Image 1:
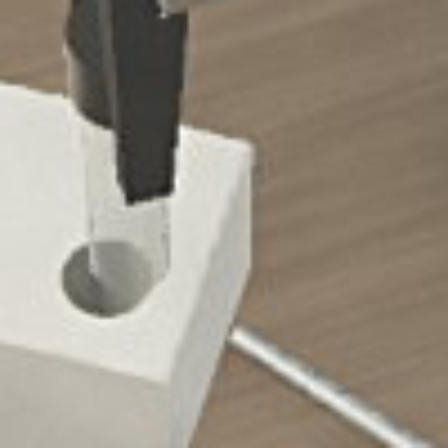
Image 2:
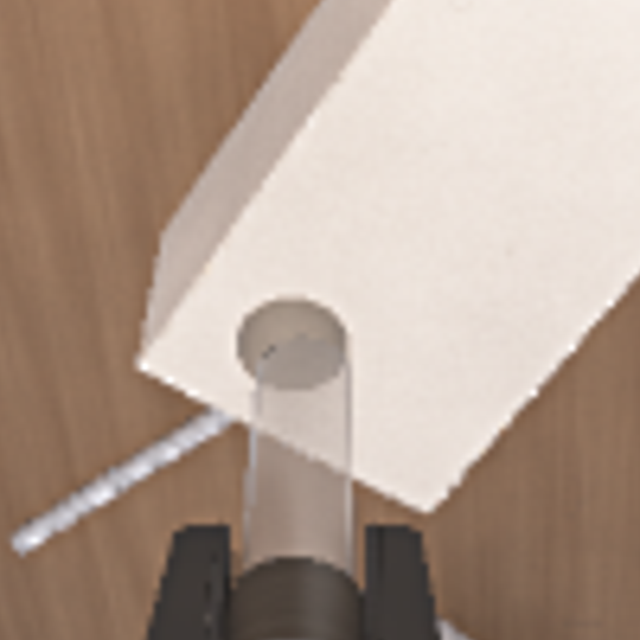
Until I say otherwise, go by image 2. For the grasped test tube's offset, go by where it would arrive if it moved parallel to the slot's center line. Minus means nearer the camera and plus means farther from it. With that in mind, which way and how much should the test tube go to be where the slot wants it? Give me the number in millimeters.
-3.9 mm
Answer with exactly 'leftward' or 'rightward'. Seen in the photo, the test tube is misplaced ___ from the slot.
rightward
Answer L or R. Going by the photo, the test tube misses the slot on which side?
R
